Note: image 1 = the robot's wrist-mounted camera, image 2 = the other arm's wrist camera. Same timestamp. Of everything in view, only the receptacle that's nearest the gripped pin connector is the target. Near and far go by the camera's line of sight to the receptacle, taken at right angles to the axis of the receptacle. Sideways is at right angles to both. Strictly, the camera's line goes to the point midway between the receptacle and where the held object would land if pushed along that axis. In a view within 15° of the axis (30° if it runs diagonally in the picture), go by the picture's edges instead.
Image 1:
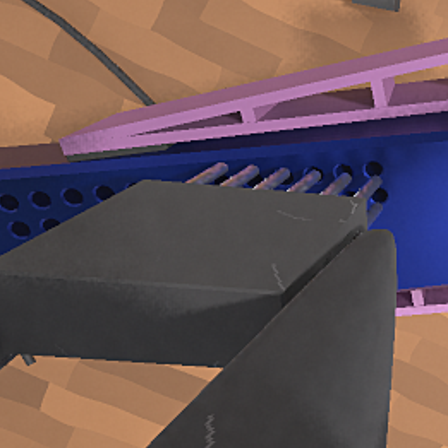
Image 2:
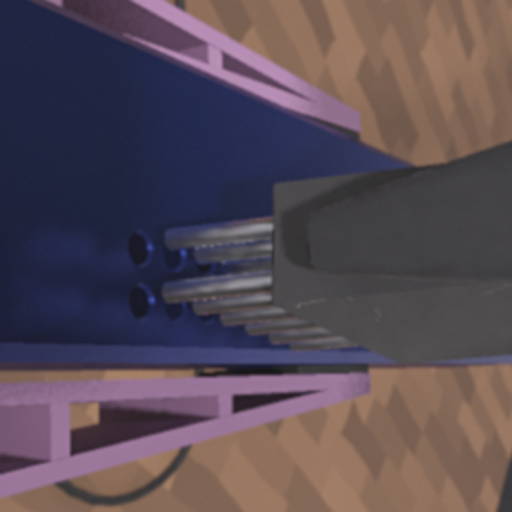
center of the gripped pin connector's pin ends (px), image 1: (300, 187)
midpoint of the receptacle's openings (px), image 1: (302, 190)
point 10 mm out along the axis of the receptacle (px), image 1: (275, 215)
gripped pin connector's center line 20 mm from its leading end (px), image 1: (225, 251)
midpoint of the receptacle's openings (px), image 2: (221, 285)
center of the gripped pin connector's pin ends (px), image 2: (238, 297)
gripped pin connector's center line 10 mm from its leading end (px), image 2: (328, 287)
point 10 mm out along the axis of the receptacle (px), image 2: (305, 277)
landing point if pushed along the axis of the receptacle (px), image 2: (214, 299)
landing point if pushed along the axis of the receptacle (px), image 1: (307, 181)
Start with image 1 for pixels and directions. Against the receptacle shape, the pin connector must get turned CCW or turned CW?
CCW
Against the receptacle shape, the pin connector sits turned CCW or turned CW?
CW
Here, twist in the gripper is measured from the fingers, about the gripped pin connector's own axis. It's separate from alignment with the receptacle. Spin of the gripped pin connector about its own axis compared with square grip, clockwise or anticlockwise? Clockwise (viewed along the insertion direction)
clockwise
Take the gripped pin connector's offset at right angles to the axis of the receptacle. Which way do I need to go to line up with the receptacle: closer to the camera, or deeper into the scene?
Deeper into the scene.
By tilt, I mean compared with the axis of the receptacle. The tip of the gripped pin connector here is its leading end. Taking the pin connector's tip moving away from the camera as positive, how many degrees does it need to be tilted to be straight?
5°
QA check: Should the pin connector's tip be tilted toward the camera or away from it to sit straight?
The tip should be tilted 5° away from the camera.
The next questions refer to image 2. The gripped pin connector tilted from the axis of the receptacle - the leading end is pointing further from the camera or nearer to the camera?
nearer
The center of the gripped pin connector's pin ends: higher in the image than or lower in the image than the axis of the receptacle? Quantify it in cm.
0.1 cm lower
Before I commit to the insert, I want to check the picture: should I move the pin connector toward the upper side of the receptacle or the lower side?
Move it toward the upper side in the picture.
